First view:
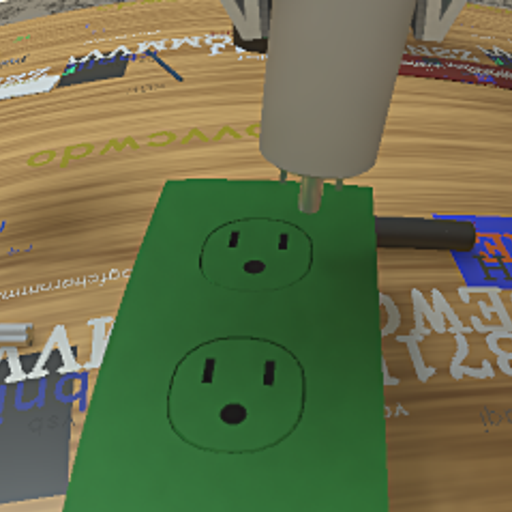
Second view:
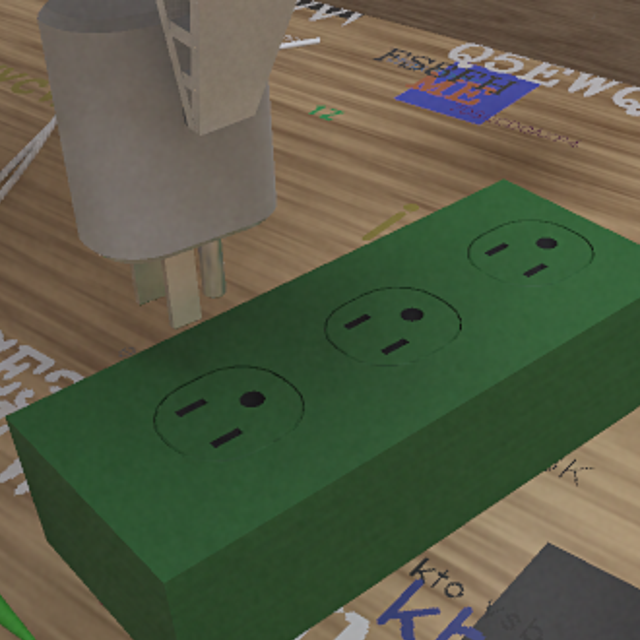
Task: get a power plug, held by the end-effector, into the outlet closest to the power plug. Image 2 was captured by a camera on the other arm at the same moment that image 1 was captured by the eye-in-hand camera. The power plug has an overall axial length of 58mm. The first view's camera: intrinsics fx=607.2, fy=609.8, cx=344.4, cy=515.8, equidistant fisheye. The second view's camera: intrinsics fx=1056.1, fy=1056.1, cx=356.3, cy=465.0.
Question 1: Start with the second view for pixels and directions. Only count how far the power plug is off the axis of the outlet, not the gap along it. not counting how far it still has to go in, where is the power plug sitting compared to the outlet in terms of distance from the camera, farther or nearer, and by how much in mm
farther, 11.5 mm
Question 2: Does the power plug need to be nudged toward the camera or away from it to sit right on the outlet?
Toward it
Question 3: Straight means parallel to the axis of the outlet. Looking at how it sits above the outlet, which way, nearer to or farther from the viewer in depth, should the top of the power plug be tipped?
Toward the viewer
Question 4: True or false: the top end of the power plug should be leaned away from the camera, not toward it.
False
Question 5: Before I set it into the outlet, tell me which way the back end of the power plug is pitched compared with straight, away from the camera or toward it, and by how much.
Away from the camera by 5°
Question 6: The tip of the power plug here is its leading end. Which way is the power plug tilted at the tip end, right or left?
Left
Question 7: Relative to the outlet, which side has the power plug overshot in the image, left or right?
Left
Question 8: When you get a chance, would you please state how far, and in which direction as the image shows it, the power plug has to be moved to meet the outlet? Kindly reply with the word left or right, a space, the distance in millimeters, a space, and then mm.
right 4.4 mm
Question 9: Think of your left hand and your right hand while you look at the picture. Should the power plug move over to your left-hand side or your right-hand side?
It should move over to the right-hand side.
